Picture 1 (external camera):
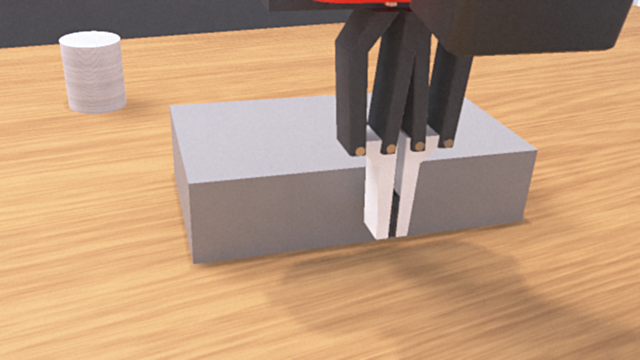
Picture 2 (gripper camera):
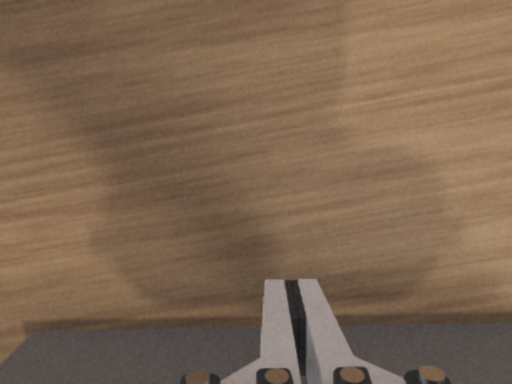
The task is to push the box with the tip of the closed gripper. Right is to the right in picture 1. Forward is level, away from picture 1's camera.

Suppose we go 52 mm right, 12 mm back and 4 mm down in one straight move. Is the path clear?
Yes
